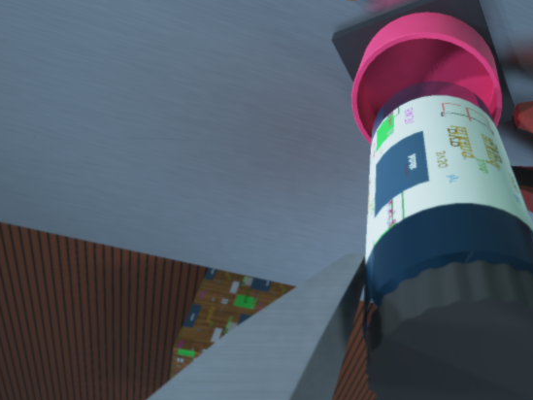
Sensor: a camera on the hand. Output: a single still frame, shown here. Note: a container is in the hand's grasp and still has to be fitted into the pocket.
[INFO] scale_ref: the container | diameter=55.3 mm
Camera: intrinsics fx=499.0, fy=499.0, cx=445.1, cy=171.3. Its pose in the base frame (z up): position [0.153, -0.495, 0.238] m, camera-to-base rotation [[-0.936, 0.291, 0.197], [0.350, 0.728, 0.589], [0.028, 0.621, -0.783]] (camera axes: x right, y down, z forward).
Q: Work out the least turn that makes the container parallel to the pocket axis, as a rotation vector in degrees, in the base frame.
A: [2, 5, 0]
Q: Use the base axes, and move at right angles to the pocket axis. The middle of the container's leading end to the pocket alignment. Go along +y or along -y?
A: -y
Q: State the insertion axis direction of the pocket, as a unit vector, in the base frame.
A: [0.00, 0.08, -1.00]
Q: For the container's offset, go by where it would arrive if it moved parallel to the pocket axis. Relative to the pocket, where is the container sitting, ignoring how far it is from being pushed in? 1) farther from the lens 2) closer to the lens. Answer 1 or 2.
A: 1
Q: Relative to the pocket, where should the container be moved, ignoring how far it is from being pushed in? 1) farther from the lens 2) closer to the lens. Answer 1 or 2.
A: 2
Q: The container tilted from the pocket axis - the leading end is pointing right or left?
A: left
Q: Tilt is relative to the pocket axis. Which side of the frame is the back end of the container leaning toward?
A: Right
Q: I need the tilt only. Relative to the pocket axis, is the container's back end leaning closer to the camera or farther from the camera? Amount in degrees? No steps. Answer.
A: closer, 1°
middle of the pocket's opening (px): (426, 106)
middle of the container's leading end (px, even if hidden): (433, 136)
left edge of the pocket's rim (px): (356, 102)
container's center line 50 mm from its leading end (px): (444, 203)
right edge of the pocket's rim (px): (496, 110)
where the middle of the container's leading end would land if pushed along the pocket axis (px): (434, 124)
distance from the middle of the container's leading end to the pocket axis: 10 mm
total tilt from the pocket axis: 6°
